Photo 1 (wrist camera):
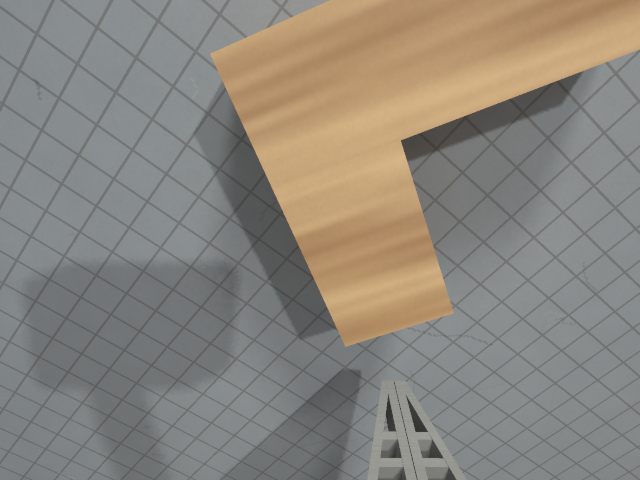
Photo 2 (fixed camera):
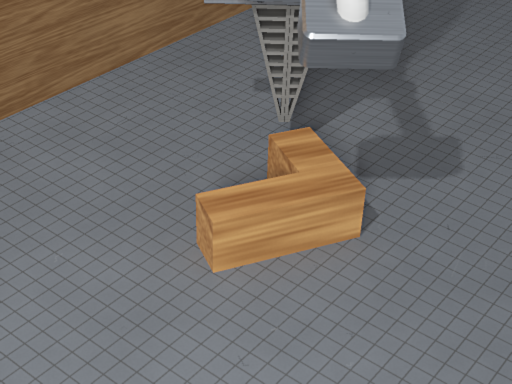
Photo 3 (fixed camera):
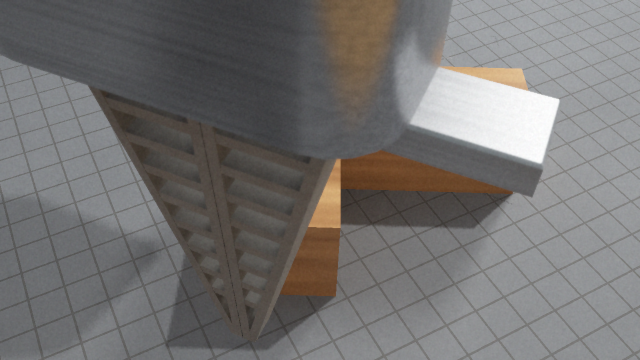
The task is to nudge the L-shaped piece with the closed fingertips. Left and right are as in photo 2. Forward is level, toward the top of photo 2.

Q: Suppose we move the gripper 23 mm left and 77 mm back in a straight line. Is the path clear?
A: No.
